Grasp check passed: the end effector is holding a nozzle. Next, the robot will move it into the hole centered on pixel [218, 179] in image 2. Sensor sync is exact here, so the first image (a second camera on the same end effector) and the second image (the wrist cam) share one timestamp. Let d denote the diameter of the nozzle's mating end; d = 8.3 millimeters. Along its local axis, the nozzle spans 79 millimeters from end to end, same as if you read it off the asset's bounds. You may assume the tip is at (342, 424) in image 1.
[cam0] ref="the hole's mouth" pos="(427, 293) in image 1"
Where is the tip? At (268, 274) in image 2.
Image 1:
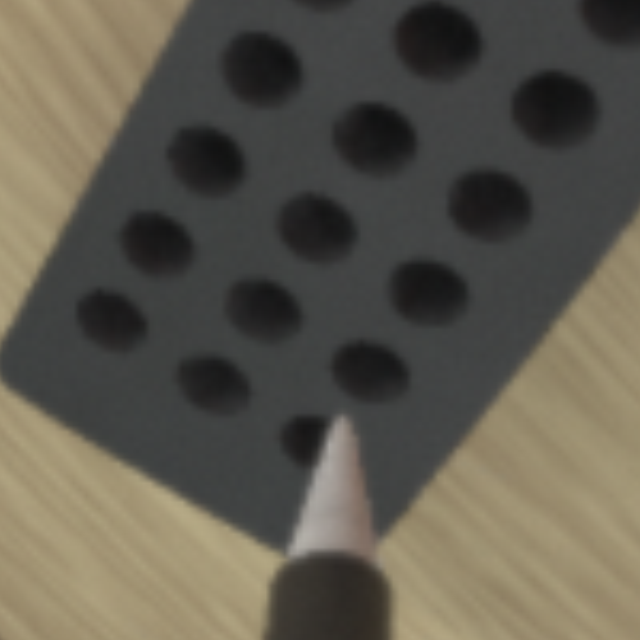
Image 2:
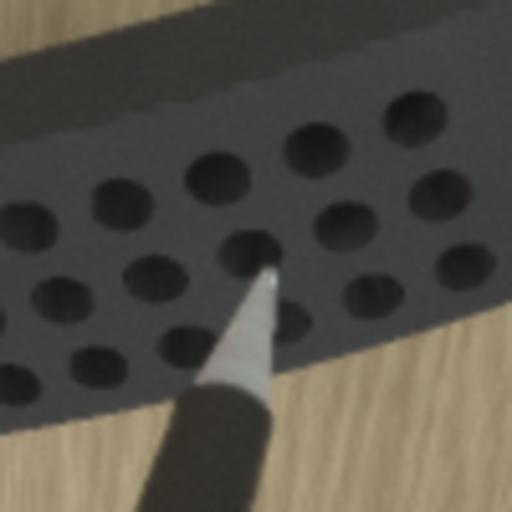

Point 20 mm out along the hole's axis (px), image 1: (385, 401)
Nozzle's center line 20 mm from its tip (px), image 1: (335, 540)
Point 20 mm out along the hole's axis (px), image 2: (225, 266)
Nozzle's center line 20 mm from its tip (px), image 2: (238, 372)
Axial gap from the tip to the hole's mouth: 20.9 mm
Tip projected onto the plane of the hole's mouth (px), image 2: (255, 182)
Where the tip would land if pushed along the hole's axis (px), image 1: (391, 311)
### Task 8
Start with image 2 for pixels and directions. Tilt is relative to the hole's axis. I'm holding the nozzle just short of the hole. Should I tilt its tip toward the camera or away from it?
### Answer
Toward the camera.
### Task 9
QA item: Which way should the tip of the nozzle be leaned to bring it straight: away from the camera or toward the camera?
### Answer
The tip should be leaned 5° toward the camera.
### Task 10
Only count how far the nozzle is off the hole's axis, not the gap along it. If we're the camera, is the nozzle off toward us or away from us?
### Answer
away from us
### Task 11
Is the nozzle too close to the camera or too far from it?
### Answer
Too far
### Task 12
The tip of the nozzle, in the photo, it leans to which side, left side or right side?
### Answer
right
